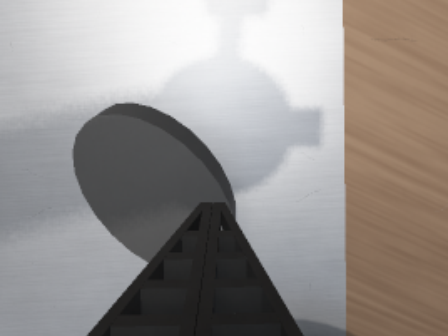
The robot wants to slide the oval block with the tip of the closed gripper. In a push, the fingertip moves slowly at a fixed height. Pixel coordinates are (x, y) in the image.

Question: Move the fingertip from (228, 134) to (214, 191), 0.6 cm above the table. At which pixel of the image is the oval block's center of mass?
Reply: (161, 188)

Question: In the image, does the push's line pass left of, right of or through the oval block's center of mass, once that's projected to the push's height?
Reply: Right of it

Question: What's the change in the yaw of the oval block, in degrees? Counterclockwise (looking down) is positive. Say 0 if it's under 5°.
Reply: -23
